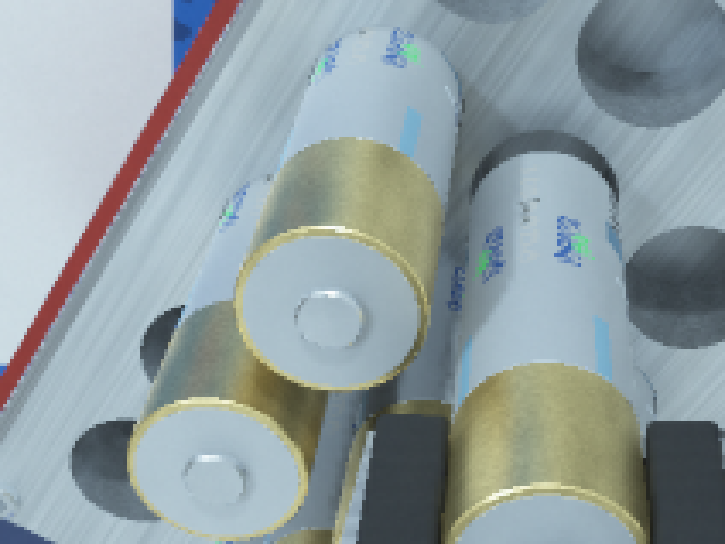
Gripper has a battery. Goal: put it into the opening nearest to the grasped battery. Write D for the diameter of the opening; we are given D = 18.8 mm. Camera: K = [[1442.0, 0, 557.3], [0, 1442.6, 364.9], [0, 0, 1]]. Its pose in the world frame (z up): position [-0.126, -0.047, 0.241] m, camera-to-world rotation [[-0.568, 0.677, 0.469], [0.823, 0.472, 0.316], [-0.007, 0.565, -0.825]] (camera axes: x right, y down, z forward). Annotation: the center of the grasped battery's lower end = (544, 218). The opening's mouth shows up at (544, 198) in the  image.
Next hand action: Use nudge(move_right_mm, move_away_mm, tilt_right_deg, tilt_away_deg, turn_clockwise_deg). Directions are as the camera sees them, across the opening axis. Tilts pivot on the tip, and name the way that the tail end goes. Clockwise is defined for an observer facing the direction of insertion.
nudge(0.0, 0.0, -1, 1, 0)

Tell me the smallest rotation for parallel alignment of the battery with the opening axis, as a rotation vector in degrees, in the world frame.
[0, 2, 0]

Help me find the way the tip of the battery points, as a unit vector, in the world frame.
[0.03, 0.00, -1.00]

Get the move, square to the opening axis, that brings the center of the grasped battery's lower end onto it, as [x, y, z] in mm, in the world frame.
[0.0, 0.0, 0.0]
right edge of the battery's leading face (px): (618, 220)
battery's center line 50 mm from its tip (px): (545, 464)
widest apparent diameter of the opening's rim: 149 px
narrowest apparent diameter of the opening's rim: 132 px
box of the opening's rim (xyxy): [470, 130, 619, 263]
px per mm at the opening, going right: 7.9
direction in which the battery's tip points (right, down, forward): [-0.01, -0.55, 0.84]
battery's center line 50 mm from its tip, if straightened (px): (536, 473)
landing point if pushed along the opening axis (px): (544, 198)
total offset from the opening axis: 0 mm
